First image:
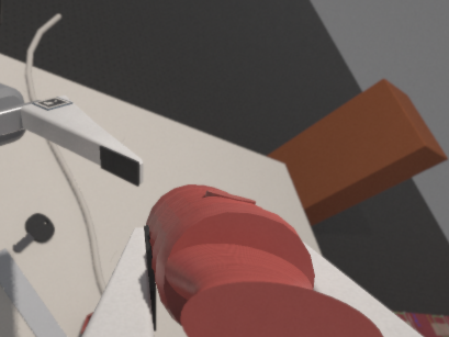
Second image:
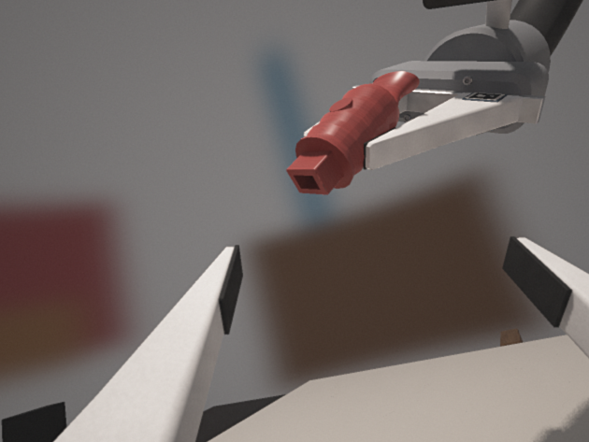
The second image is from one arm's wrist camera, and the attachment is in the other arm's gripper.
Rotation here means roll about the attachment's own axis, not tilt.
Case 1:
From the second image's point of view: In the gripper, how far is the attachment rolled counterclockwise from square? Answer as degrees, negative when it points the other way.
14
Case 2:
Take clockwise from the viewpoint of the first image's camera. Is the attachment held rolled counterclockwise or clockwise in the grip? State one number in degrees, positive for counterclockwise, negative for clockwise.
-14
